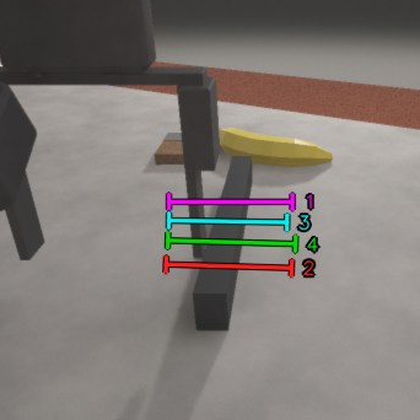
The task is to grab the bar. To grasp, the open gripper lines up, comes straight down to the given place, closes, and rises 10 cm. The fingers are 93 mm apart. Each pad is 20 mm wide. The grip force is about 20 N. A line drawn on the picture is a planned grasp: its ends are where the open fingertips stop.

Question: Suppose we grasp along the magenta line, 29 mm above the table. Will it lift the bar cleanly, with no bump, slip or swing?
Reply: No.
